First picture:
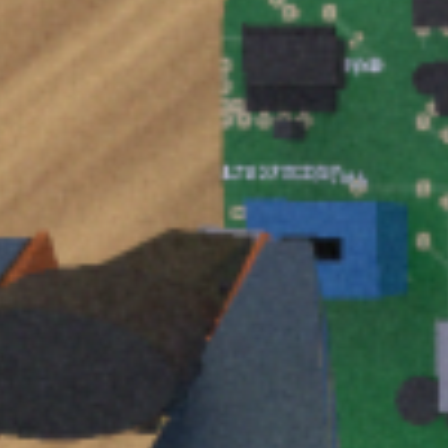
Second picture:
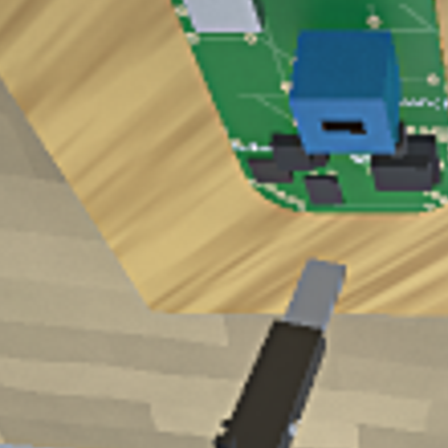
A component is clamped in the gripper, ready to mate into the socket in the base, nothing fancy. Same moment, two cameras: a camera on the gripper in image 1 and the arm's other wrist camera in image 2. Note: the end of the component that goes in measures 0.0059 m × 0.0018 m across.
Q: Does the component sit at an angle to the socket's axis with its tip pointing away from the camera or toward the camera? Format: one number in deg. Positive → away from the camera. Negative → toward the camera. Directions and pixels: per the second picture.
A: +3
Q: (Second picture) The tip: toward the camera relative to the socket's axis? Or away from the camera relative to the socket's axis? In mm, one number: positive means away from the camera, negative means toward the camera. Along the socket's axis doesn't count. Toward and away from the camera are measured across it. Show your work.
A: The second picture: tip at (328, 265), socket at (343, 126)
The first picture: tip at (233, 237), socket at (311, 248)
Let g be the gap along the axis, d the offset away from the second picture's camera, and s the offset to the right in the second picture
s ≈ 0.5 mm
In the second picture it looks 19.8 mm out along the axis: 0.71 g + 0.7 d = 19.8
In the first picture it looks -1.4 mm across the axis (down is positive): -0.94 d - 0.35 s = -1.4
Solving: g = 26.6 mm, d = 1.3 mm
Answer: +1.3
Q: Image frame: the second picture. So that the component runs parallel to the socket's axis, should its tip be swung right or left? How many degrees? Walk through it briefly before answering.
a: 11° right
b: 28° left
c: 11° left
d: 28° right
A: Tip at (328, 265)
30 mm back along its center line: (264, 422)
If it were straight, that would be at (305, 438)
The difference has a component of 42.1 px left
At about 7.46 px/mm, that's 42.1 / 7.46 = 5.6 mm
Its tail end leans asin(5.6 / 30) = 11° that way, so its tip points right
Answer: c
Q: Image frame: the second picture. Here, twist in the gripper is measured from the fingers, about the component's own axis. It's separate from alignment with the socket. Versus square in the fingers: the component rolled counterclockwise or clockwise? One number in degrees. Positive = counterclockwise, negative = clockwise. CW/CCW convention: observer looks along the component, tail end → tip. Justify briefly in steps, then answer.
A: Across its tip, its midline runs from (309, 261) to (346, 269)
Square in the fingers, that would run from (309, 263) to (346, 268)
So it's rolled about 5° clockwise
Answer: -5
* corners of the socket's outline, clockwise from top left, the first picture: (282, 237), (340, 237), (340, 260), (282, 259)
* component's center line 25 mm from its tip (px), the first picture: (186, 271)
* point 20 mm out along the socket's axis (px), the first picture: (255, 251)
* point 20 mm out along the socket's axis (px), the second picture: (330, 225)
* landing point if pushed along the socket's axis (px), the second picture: (345, 133)
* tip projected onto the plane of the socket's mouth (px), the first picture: (310, 236)
